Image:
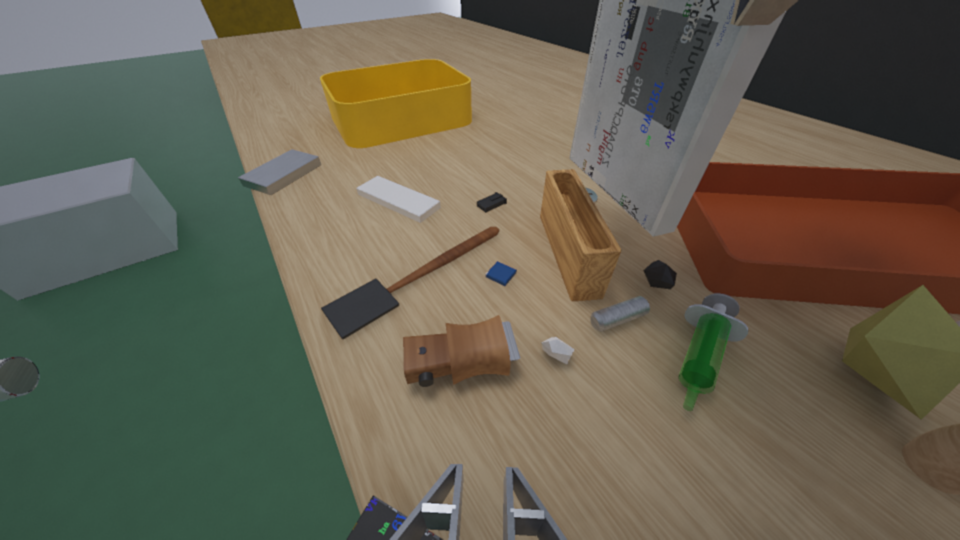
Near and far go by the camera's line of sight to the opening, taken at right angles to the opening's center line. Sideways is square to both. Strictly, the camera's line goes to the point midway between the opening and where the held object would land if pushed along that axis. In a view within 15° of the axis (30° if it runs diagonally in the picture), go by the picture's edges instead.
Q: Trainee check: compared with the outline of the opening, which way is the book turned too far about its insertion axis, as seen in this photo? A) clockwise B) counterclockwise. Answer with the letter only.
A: B

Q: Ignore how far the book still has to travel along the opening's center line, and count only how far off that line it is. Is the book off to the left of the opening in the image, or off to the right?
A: It's off to the right.

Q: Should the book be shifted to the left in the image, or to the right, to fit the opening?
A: It should be shifted to the left.

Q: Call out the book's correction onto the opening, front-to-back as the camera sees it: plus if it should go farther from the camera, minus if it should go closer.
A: +9.3 mm
